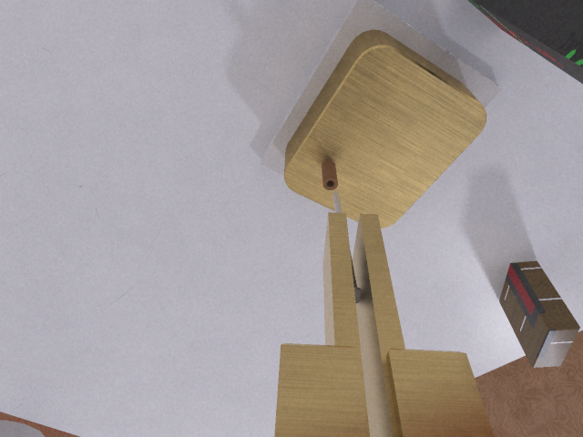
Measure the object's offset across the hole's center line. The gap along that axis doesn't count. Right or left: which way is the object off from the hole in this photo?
It's off to the right.

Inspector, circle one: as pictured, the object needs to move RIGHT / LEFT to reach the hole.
Left

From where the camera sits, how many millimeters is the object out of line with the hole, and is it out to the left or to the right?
1.6 mm, to the right

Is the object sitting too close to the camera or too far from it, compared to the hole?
Too close
